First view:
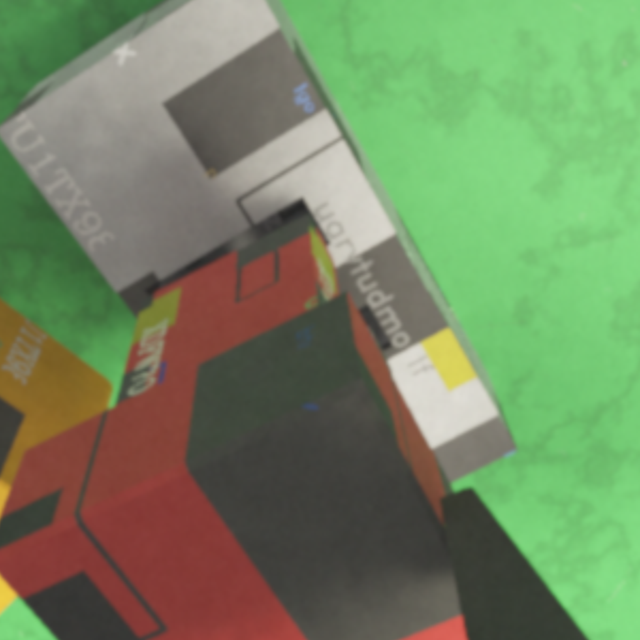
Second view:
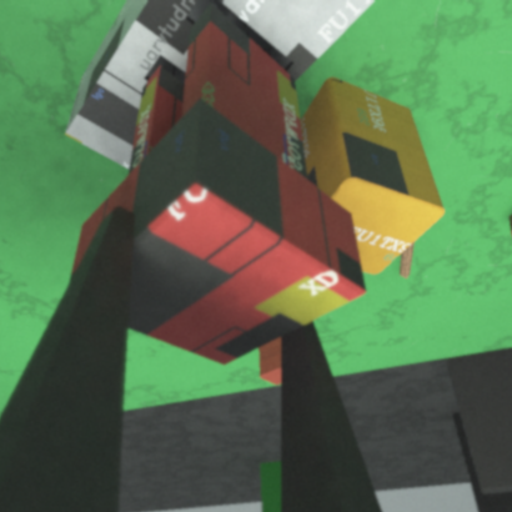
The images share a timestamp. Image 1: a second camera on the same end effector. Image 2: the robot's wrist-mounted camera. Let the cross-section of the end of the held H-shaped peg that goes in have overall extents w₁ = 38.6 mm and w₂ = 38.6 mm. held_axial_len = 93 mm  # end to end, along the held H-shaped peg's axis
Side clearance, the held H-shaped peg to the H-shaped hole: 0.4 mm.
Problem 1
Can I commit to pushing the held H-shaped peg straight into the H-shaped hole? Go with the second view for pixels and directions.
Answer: Not yet. Twist the held H-shaped peg 3° counterclockwise, as seen from its rear end. Then push it straight in.
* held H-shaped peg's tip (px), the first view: (270, 333)
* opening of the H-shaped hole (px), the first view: (271, 318)
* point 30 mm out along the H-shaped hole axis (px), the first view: (271, 381)
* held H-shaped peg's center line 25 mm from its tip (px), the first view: (270, 388)
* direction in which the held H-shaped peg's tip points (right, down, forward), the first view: [-0.05, -0.53, 0.85]
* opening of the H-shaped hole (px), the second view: (218, 70)
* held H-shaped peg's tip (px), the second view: (218, 83)
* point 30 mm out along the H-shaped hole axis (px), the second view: (216, 122)
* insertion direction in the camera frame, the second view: [-0.01, -0.83, 0.56]
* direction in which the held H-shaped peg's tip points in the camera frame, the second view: [-0.01, -0.83, 0.56]
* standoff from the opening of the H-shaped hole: 7.6 mm
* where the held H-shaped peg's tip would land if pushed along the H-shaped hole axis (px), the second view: (218, 71)
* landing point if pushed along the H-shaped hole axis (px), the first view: (270, 319)
